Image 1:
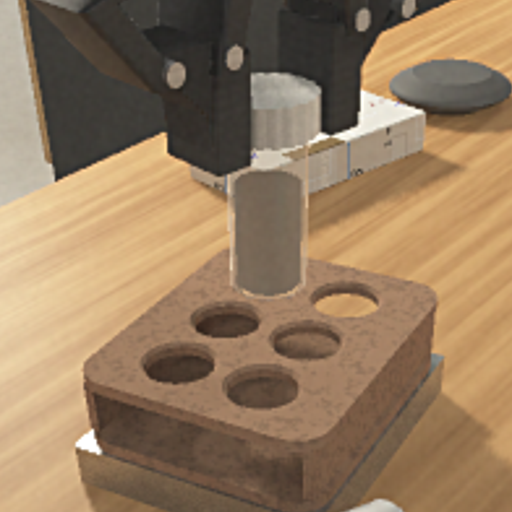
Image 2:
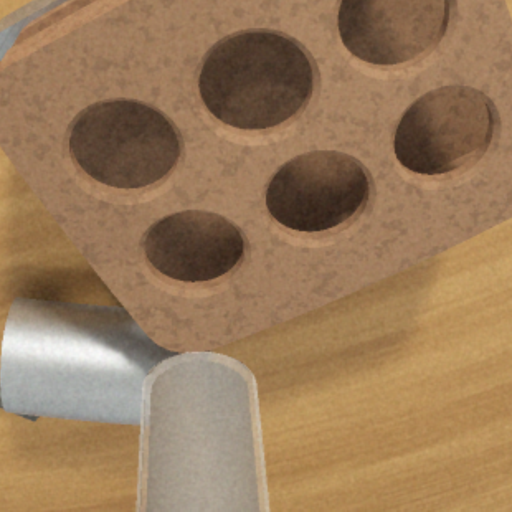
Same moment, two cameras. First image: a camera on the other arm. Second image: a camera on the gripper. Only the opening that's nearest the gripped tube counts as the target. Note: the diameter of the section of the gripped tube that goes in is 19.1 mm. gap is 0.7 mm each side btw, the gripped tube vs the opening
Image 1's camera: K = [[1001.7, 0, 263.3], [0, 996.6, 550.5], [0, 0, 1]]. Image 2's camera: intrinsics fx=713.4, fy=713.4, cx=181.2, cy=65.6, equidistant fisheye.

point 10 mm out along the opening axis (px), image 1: (261, 354)
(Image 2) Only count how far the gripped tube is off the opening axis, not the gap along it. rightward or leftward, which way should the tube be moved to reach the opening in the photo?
leftward
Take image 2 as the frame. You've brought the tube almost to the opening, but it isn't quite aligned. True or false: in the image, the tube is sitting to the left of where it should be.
False
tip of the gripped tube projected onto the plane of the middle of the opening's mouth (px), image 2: (197, 267)
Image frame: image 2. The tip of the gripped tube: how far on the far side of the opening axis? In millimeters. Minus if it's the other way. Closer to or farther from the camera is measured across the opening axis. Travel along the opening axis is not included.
3
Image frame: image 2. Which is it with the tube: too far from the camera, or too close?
Too far from the camera, 3 mm.
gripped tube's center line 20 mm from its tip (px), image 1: (268, 209)
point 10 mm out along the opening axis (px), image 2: (194, 288)
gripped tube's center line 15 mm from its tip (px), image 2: (201, 456)
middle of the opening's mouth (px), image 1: (262, 385)
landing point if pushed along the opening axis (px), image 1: (270, 389)
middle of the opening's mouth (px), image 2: (194, 256)
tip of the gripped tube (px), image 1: (268, 284)
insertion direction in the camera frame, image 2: [0.01, -0.40, 0.92]
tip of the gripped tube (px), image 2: (199, 385)
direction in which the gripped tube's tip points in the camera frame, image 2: [0.00, -0.41, 0.91]
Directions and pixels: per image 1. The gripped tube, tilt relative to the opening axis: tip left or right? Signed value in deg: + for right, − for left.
-0.7
